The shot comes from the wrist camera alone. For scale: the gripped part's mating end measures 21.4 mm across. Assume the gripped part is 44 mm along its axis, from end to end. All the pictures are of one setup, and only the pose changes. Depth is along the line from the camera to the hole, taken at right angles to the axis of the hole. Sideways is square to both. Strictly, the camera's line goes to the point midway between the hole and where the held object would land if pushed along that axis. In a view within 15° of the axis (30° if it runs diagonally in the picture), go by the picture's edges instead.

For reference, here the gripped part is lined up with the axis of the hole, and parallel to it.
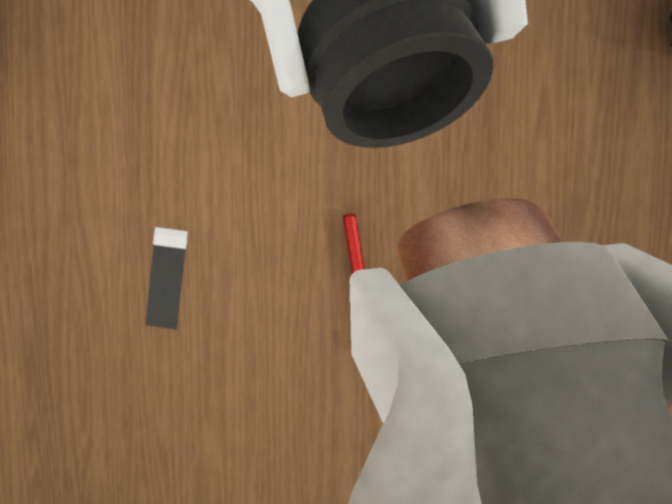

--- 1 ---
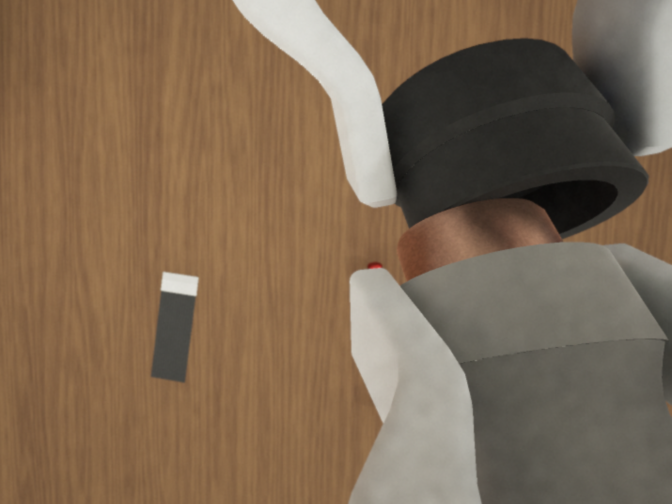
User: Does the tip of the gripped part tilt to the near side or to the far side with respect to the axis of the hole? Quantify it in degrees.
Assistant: 0 degrees
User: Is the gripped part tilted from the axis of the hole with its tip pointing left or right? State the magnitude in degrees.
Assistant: 0 degrees
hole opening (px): (521, 222)

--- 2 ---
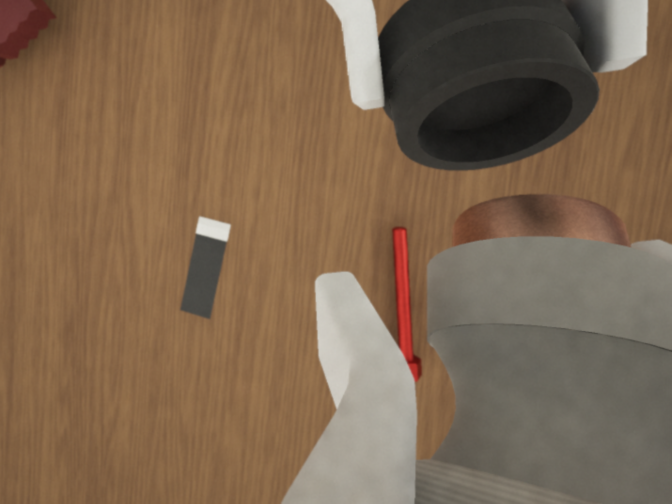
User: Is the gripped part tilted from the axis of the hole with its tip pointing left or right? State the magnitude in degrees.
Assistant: 10 degrees right
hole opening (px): (489, 125)

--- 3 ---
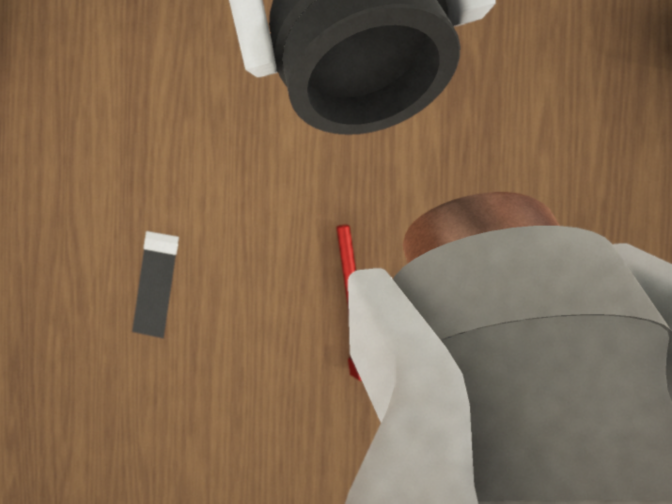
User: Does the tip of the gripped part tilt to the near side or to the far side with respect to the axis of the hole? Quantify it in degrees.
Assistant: 5 degrees to the far side
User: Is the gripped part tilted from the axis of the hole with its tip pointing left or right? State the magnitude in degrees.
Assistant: 1 degree right
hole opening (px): (371, 81)

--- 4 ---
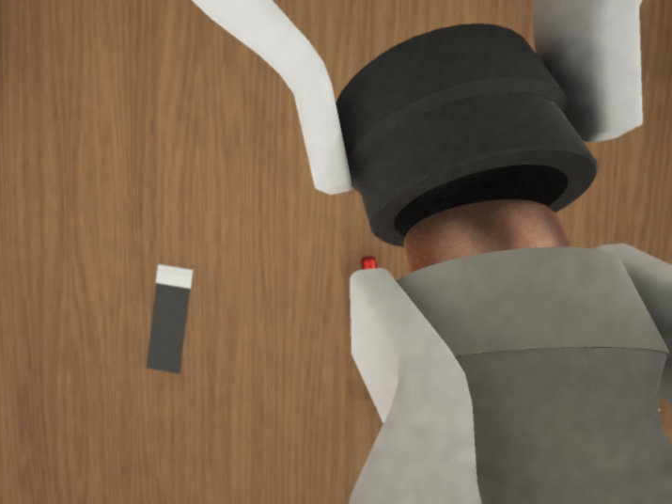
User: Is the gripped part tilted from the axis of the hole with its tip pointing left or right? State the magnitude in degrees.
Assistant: 4 degrees right
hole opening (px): (475, 208)

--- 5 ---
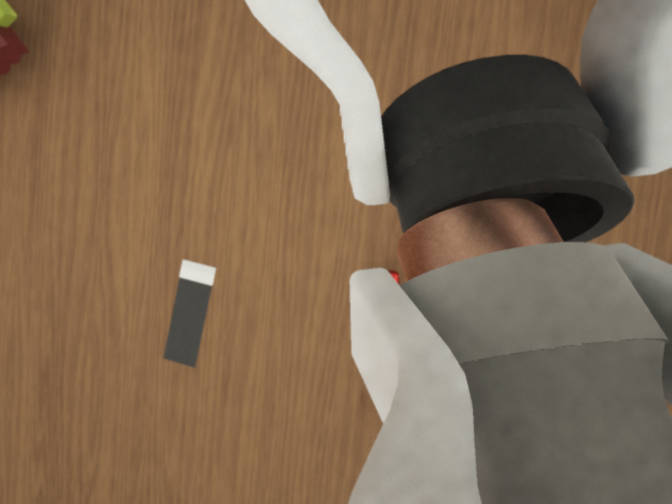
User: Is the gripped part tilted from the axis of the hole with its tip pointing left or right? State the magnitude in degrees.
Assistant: 5 degrees left
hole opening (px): (508, 230)

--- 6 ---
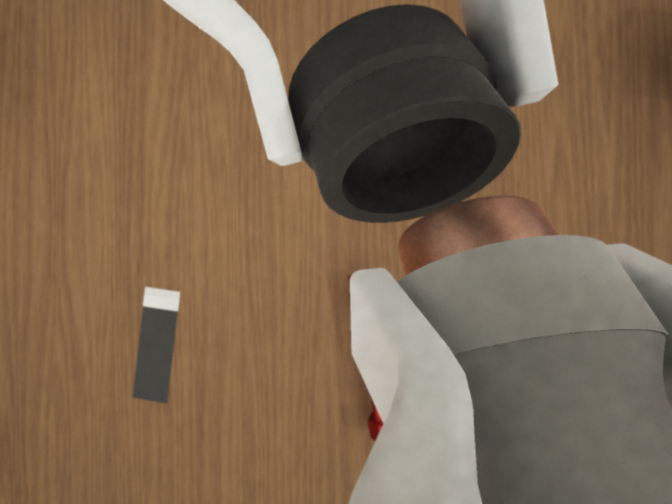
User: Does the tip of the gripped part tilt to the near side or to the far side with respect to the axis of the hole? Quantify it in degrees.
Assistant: 2 degrees to the near side
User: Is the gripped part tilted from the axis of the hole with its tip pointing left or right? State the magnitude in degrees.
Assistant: 3 degrees right
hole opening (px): (416, 172)

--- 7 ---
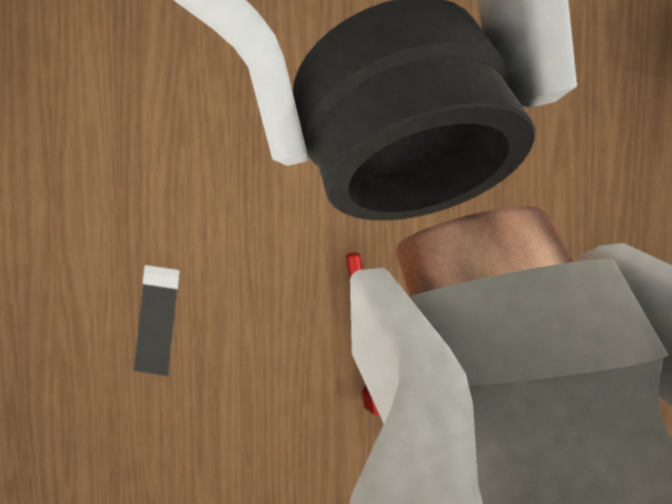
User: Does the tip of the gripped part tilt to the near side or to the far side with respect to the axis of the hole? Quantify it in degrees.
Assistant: 10 degrees to the near side
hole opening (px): (424, 174)
